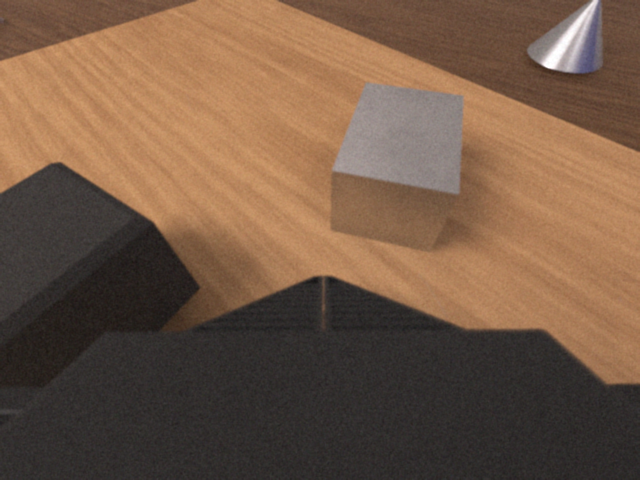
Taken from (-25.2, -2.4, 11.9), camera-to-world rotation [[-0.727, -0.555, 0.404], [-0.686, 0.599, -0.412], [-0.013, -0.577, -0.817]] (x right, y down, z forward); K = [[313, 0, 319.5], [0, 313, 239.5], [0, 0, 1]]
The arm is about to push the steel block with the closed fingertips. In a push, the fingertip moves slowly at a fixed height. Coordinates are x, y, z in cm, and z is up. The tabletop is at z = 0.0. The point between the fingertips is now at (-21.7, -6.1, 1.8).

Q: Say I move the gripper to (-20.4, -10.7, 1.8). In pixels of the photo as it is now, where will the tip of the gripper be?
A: (374, 199)

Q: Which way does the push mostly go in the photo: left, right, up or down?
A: up

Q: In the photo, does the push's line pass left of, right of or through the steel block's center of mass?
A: Through it

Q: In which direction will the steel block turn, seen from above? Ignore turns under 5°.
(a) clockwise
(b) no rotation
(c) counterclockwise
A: b
